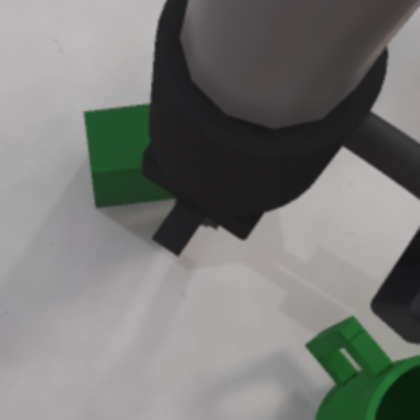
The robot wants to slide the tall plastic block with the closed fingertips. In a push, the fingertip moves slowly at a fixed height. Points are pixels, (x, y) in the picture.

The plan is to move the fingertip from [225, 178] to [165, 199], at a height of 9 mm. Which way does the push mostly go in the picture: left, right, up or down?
left

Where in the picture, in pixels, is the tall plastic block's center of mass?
[138, 157]

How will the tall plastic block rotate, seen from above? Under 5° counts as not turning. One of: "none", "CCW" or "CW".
CW
